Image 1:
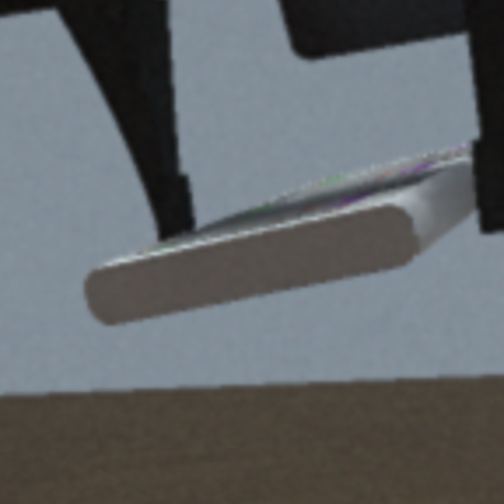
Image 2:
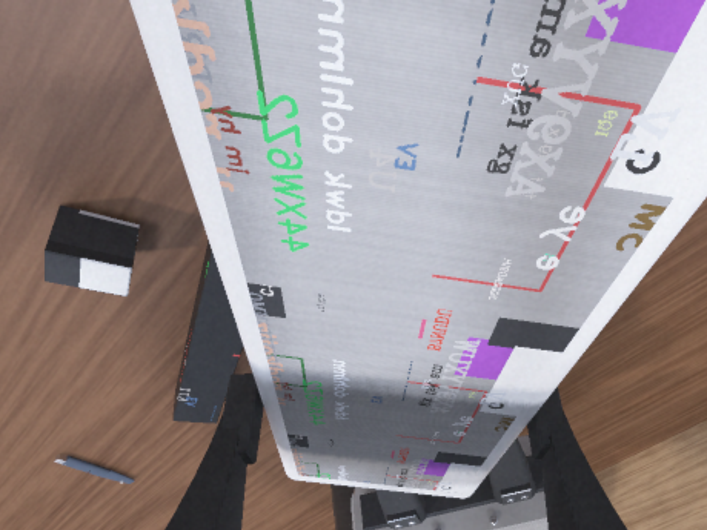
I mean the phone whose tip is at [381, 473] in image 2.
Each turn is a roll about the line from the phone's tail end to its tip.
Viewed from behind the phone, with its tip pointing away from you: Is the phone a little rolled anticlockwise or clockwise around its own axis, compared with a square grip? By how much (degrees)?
Clockwise, 6°
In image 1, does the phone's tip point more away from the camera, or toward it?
Toward
